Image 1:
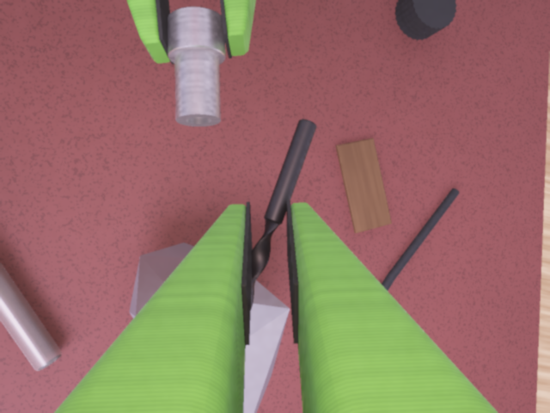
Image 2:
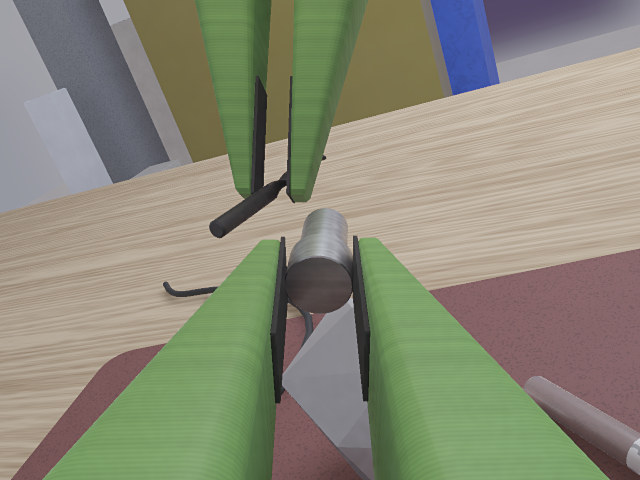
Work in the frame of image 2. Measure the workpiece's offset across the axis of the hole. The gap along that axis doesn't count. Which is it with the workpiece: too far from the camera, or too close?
Too far from the camera, 9.1 mm.
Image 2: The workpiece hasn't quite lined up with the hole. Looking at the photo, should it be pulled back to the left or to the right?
It should be pulled back to the right.
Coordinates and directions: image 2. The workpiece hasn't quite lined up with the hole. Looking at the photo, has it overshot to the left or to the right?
It has overshot to the left.
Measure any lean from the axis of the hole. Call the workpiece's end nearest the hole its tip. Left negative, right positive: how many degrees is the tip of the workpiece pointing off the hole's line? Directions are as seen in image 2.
-21°
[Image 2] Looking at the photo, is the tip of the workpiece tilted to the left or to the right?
To the left.
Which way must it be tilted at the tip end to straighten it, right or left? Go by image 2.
right
